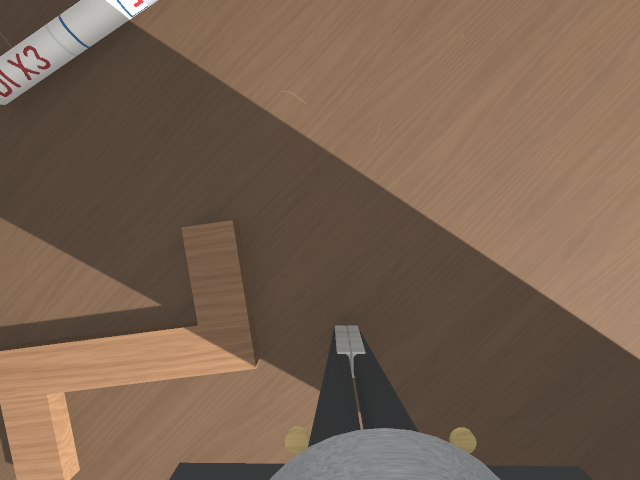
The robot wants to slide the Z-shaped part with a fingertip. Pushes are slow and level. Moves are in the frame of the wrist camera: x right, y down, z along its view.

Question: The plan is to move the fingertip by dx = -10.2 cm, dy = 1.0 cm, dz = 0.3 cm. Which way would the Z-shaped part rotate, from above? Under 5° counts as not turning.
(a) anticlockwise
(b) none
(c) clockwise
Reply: b

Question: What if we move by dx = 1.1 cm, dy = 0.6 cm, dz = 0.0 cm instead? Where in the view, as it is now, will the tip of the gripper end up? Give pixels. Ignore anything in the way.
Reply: (366, 345)

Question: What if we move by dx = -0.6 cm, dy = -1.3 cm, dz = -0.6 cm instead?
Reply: (336, 315)
